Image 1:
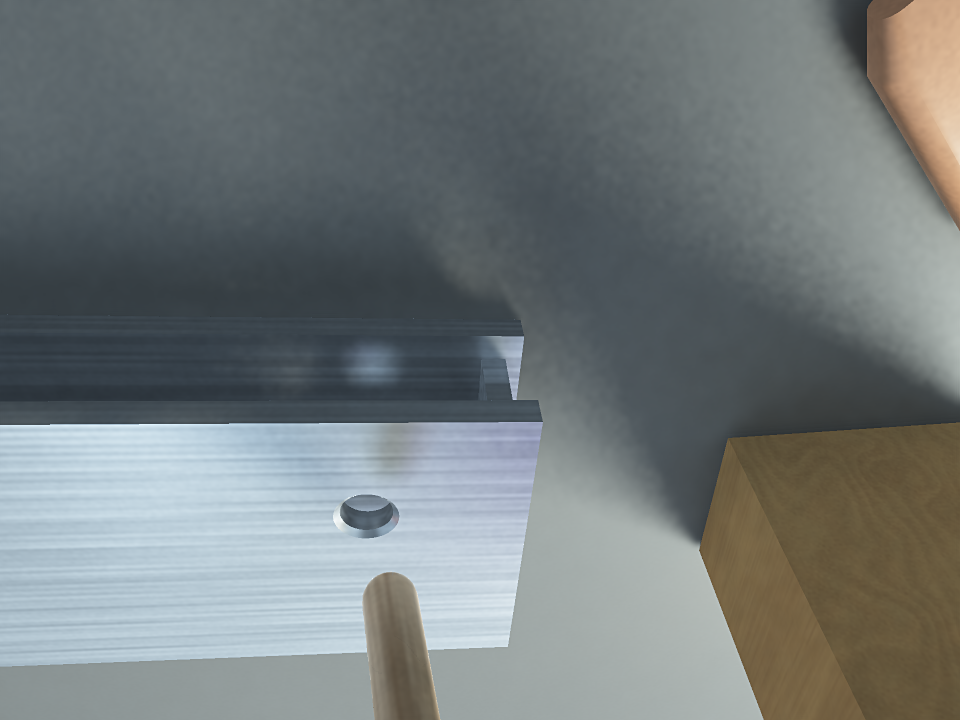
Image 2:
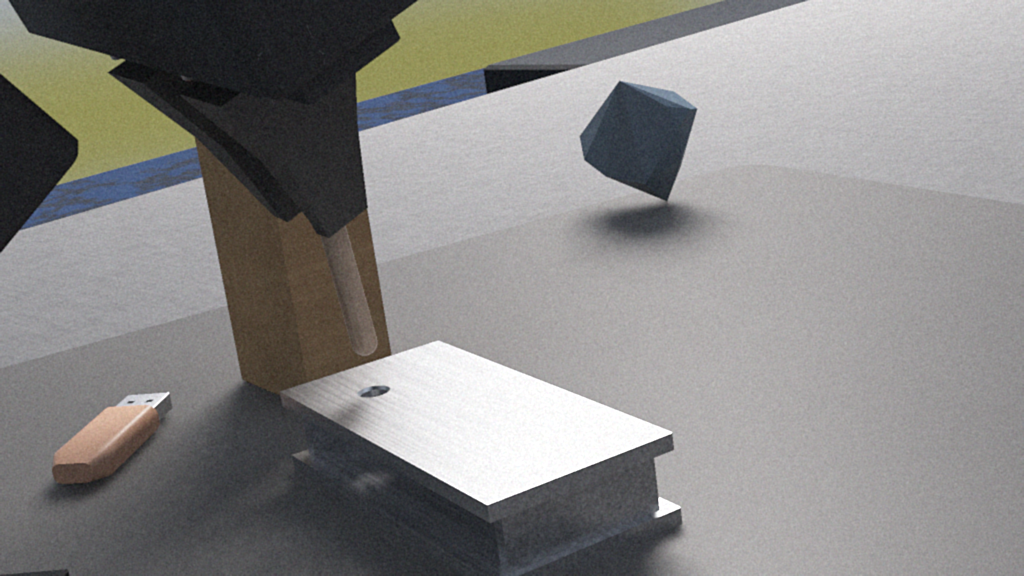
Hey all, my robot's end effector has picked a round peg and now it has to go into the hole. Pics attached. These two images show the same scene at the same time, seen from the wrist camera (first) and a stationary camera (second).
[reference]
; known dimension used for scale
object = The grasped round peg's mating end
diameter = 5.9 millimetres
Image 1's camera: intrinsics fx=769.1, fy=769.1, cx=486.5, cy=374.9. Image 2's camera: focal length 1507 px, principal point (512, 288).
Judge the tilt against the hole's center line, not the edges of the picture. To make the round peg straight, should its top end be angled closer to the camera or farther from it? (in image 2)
It should be angled closer to the camera.

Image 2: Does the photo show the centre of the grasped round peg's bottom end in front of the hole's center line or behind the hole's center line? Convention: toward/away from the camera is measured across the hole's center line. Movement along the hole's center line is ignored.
Behind

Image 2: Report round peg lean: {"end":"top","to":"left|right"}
{"end":"top","to":"left"}

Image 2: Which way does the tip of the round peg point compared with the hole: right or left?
Right
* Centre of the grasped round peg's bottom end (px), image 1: (387, 579)
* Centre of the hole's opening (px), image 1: (366, 516)
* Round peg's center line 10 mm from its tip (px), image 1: (398, 658)
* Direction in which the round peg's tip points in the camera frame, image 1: [-0.22, -0.57, 0.79]
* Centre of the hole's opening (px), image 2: (373, 391)
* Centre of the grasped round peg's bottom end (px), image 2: (367, 354)
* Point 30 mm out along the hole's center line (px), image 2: (351, 262)
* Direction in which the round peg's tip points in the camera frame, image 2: [0.25, 0.95, 0.20]
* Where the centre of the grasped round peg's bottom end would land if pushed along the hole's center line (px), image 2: (373, 387)
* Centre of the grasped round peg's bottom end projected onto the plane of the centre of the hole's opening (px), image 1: (387, 523)

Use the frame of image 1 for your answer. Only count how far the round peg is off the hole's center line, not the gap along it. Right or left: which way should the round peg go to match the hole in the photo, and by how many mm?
Left, 2 mm

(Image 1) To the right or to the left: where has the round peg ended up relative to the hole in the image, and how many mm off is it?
To the right, 2 mm

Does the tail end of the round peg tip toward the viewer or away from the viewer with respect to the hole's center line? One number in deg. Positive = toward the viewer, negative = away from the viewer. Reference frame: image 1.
+3.5

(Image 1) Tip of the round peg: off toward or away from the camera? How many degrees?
Away, 3.5°
